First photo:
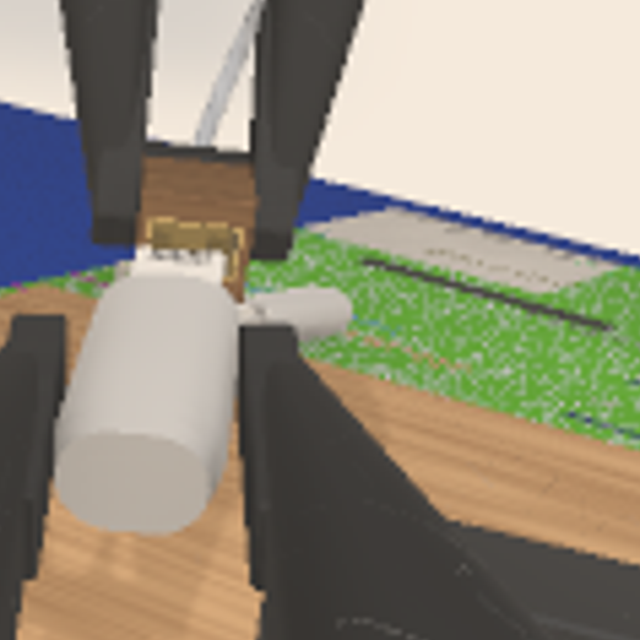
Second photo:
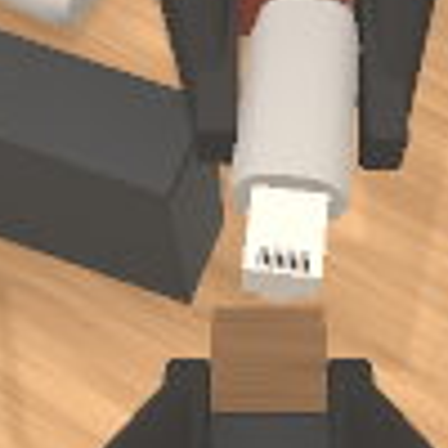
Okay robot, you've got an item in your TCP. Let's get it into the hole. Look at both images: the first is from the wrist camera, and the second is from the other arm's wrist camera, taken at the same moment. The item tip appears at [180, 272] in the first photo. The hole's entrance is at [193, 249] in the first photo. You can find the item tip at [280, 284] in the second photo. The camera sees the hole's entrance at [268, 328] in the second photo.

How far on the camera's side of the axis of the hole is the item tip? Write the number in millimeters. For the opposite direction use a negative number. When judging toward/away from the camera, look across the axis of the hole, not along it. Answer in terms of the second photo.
-0.5
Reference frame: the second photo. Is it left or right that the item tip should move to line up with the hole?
Left
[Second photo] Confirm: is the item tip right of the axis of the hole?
Yes
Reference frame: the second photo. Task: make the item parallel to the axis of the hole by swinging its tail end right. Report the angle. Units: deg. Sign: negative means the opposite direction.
-5.2
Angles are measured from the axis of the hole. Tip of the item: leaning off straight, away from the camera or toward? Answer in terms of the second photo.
Toward
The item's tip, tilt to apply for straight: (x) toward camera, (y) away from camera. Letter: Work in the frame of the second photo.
y
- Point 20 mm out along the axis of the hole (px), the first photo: [194, 307]
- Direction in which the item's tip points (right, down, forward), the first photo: [0.12, -0.46, 0.88]
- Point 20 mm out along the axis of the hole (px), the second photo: [268, 210]
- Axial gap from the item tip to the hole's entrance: 7.6 mm
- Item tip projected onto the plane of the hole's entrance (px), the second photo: [280, 330]
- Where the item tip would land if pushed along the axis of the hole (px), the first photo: [180, 251]
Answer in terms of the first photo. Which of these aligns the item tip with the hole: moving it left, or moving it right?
Right
